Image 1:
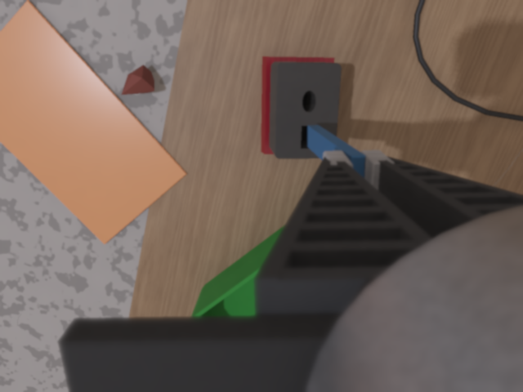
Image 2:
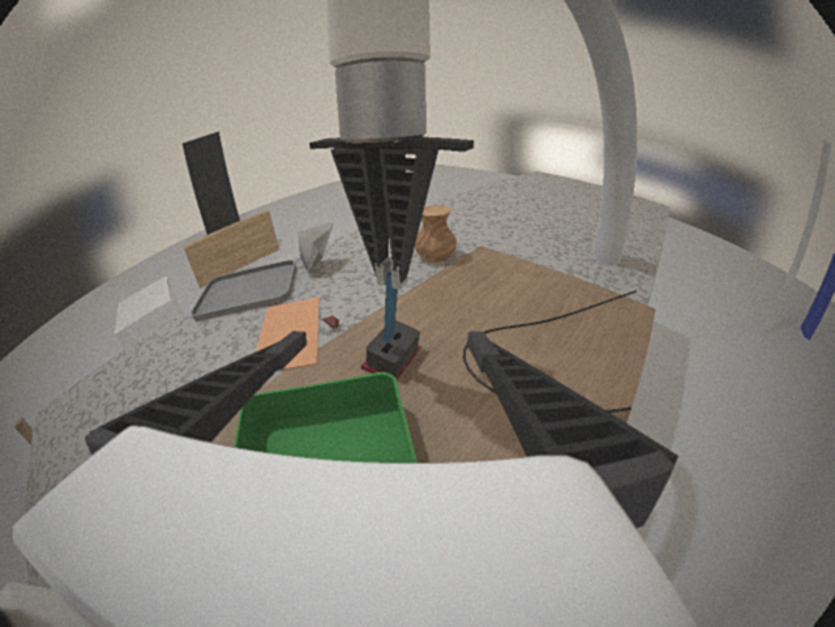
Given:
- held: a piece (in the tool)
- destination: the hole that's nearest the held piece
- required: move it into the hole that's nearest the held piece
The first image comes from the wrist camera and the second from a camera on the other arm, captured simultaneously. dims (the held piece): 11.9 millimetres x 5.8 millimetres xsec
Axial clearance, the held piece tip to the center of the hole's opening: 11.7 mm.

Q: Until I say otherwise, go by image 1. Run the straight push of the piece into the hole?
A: No. Turn the piece 2° clockwise, as seen from its rear end. Move the piece 3.0 mm down in the image. Then guide it straight in.
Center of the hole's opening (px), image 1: (307, 137)
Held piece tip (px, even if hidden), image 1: (312, 135)
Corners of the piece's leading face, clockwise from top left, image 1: (308, 126), (317, 125), (316, 145), (308, 145)
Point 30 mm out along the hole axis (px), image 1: (320, 147)
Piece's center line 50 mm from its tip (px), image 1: (337, 155)
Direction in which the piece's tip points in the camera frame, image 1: [-0.11, -0.31, 0.94]
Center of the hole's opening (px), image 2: (387, 348)
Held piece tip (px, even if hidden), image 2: (389, 338)
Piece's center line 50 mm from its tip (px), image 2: (391, 298)
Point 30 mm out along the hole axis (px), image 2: (388, 326)
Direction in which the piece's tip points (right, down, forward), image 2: [-0.09, 0.75, 0.65]
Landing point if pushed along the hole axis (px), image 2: (388, 346)
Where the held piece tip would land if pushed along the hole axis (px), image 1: (308, 132)
